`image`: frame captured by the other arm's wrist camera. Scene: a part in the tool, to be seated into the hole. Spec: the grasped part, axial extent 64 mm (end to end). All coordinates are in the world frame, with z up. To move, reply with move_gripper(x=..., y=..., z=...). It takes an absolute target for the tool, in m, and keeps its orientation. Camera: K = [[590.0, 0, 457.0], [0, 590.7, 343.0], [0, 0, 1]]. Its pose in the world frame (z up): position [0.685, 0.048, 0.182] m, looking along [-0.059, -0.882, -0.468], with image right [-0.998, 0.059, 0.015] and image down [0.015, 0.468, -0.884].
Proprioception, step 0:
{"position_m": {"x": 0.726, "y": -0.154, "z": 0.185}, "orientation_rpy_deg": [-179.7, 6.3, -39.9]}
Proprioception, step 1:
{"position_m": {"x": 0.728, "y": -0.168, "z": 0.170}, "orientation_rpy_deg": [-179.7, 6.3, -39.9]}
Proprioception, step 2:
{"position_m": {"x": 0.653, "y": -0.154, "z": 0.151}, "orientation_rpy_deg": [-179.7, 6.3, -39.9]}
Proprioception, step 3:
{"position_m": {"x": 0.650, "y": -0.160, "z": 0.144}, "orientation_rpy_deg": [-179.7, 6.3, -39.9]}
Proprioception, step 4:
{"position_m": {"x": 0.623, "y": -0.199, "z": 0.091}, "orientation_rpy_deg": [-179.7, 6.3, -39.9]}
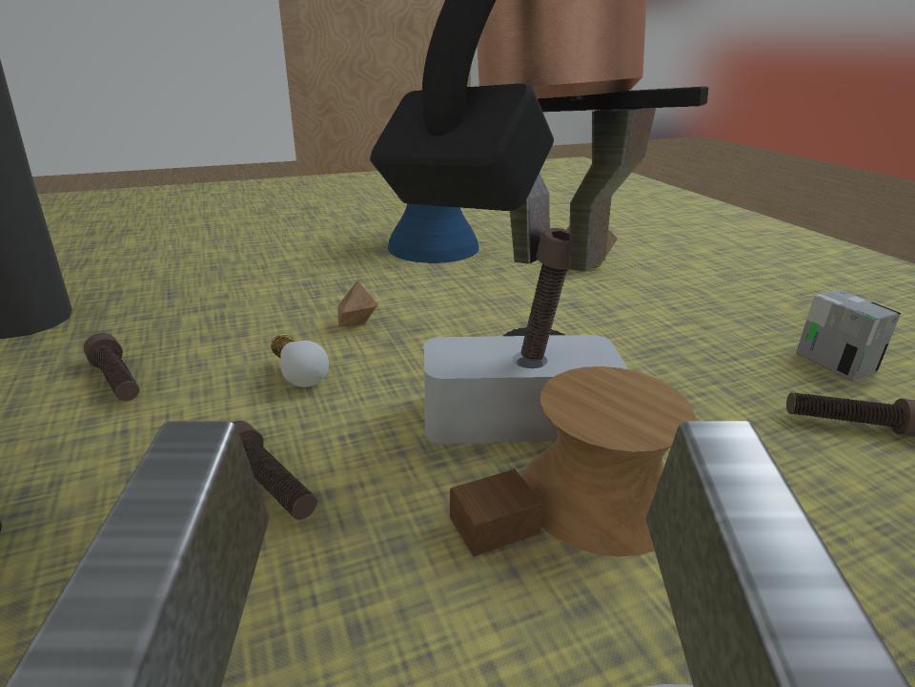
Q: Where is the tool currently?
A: {"x": 0.623, "y": -0.199, "z": 0.091}

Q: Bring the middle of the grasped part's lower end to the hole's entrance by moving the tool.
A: move_gripper(x=0.624, y=-0.197, z=0.089)

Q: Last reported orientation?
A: [-179.7, 6.3, -39.9]
